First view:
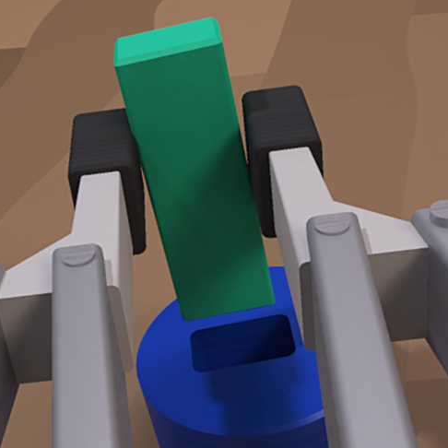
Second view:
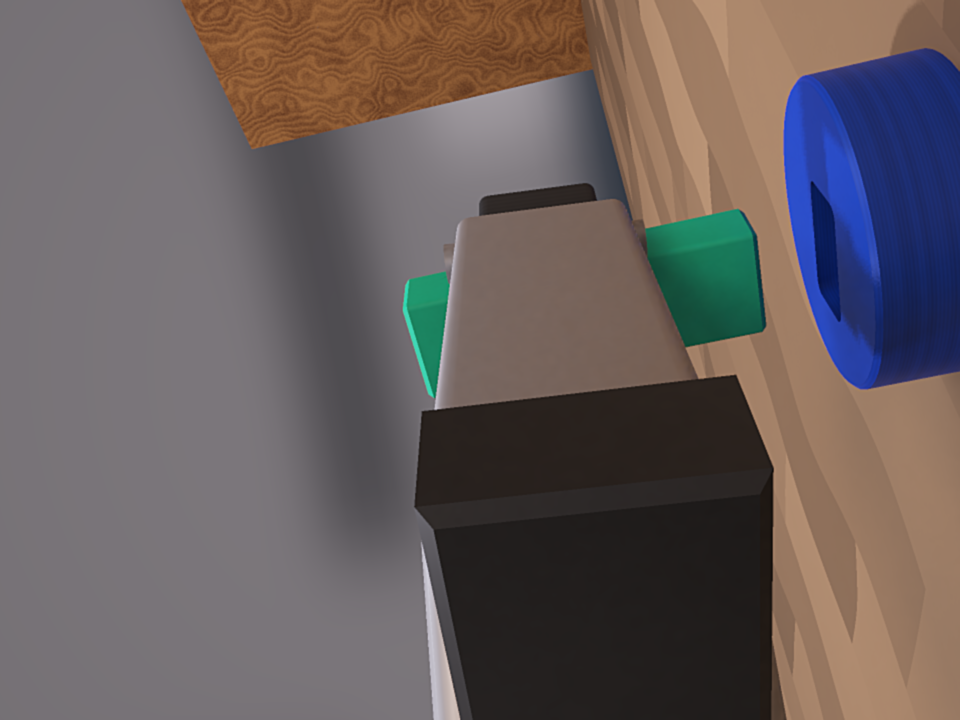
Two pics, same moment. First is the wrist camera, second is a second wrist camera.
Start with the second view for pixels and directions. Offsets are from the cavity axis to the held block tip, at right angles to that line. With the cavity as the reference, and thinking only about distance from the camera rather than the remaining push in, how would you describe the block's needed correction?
Closer to the camera
